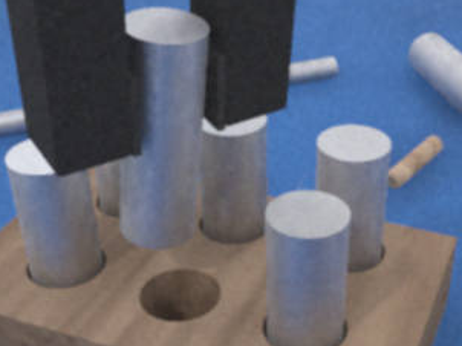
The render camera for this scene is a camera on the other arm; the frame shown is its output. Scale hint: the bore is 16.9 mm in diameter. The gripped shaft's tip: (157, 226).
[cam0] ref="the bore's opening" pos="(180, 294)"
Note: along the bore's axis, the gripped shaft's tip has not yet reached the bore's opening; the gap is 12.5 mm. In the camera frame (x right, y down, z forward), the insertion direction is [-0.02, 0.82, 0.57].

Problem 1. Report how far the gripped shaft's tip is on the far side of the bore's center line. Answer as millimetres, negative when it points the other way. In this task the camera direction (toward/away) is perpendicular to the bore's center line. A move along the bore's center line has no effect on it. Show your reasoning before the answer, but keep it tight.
Tip at (157, 226), bore at (180, 294)
Gap along the axis ≈ 12.5 mm
Pushed straight in, it lands at (162, 274)
Its miss has a component of 21.6 px to the far side
Scale that way ≈ 3.01 px/mm
Offset = 21.6 / 3.01 = 7.2 mm
So: 7.2
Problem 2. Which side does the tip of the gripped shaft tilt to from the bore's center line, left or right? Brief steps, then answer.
Tip at (157, 226)
30 mm back along its center line: (162, 95)
If it were straight, that would be at (143, 92)
The difference has a component of 18.6 px right
At about 5.56 px/mm, that's 18.6 / 5.56 = 3.3 mm
Its tail end leans asin(3.3 / 30) = 6° that way, so its tip points left
So: Left
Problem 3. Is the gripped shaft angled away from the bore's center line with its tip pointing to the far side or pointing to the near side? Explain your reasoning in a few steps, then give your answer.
Tip at (157, 226)
30 mm back along its center line: (162, 95)
If it were straight, that would be at (143, 92)
The difference has a component of 3.3 px to the near side
At about 2.42 px/mm, that's 3.3 / 2.42 = 1.4 mm
Its tail end leans asin(1.4 / 30) = 3° that way, so its tip points to the far side
So: Far side
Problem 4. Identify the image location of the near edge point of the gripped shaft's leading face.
(159, 249)
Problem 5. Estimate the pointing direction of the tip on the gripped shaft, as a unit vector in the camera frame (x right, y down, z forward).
[-0.14, 0.80, 0.59]
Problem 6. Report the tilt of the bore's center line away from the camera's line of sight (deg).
50 degrees
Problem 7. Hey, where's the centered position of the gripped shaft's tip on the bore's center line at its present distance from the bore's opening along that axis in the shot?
(176, 245)
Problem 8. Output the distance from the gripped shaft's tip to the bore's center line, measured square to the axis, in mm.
7.9 mm
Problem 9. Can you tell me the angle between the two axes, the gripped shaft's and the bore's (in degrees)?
7 degrees
